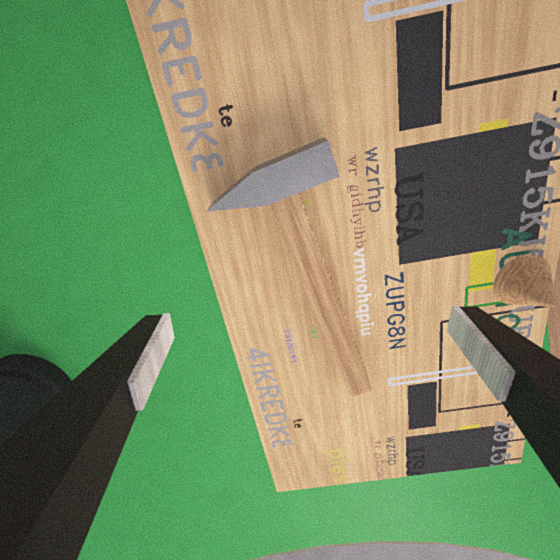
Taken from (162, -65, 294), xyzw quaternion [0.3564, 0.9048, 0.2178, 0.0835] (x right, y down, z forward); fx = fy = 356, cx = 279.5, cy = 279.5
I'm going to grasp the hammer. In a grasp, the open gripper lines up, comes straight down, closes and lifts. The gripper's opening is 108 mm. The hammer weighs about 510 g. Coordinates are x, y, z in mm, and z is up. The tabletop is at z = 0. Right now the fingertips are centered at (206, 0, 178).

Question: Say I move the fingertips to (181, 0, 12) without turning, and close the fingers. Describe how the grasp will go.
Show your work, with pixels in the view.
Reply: Open fingertips: (248, 187) and (385, 183)
Their height above the table: 12 mm
Way in: a finger hits the hammer at (245, 184).
Answer: A finger hits the hammer on the way in.
